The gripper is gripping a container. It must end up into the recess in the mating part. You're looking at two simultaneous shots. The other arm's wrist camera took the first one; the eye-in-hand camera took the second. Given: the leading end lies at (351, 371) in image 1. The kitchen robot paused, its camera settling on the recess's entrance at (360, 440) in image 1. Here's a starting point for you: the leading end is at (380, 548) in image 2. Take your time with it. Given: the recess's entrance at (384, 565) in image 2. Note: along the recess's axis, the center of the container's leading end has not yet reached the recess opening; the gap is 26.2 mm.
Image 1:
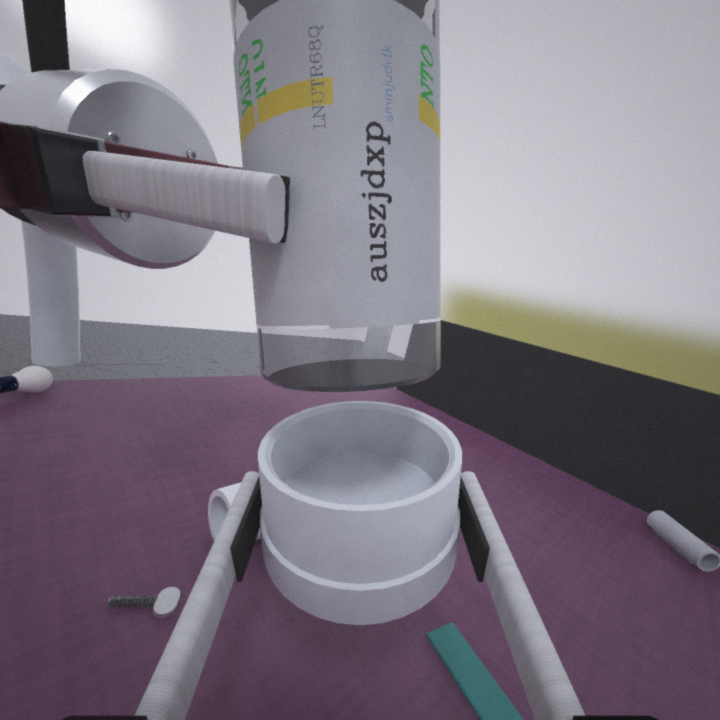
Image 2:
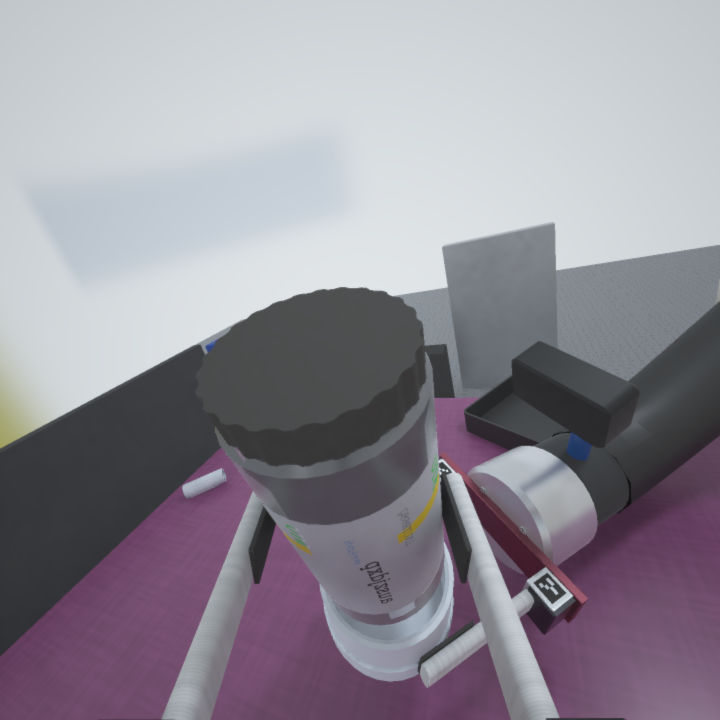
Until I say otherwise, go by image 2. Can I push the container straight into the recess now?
Not yet. Tilt the container's tail end 5.9° right and 5.2° farther from the camera, pivoting on its leading end. Move the container 2 mm right and 4 mm farther from the camera. Then slide it straight in.
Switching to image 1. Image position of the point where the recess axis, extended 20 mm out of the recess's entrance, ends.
(360, 390)
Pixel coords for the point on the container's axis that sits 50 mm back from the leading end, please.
(345, 226)
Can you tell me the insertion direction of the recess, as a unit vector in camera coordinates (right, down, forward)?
[0.00, 0.96, 0.28]
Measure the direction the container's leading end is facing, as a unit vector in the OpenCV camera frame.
[0.04, 0.99, 0.16]
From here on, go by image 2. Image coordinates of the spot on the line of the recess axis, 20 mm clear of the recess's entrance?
(383, 546)
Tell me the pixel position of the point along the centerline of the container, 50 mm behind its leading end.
(362, 496)
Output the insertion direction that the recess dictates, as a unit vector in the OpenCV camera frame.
[0.09, 0.84, 0.54]
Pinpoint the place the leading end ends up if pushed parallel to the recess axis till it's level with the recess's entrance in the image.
(382, 573)
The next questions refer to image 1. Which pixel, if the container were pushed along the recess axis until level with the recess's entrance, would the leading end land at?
(351, 436)
